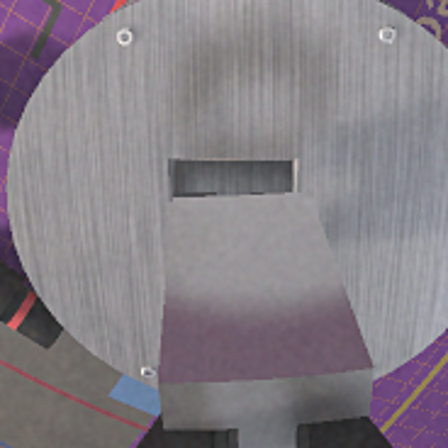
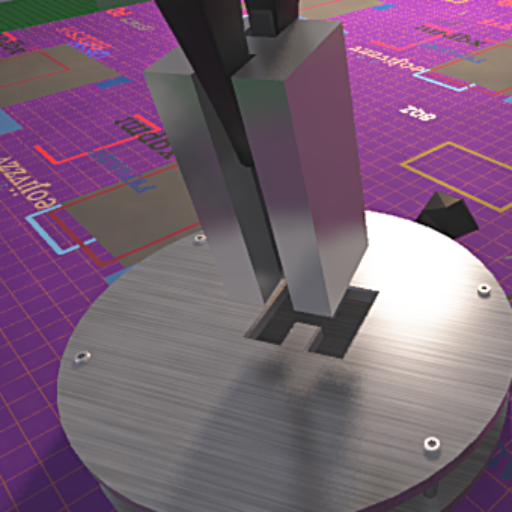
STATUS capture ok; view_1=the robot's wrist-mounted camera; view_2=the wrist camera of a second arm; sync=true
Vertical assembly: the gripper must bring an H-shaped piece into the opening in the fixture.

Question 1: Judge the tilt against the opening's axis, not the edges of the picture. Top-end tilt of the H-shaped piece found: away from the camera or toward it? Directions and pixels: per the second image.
The top end is tilted 3° toward the camera.

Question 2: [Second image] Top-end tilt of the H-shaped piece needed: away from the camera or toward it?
The top end needs tilting 3° away from the camera.

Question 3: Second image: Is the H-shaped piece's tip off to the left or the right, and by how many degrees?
The right, 3°

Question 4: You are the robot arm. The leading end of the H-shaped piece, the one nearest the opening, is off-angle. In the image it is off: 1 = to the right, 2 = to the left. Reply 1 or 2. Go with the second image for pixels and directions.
1

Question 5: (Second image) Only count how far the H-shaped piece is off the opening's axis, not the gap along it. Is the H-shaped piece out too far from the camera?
No

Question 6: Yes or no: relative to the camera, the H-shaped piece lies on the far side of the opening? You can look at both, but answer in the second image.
No
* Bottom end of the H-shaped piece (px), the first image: (243, 251)
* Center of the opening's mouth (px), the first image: (233, 215)
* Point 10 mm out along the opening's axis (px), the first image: (232, 230)
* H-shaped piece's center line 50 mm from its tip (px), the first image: (257, 364)
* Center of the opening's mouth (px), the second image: (314, 313)
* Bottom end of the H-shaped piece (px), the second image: (301, 271)
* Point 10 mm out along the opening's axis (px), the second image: (311, 292)
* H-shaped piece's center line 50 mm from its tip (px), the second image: (269, 136)
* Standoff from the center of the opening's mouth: 22.1 mm
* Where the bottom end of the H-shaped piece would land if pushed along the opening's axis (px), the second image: (309, 318)
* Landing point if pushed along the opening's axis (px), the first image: (244, 216)

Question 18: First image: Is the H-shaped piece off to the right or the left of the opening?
It's off to the right.
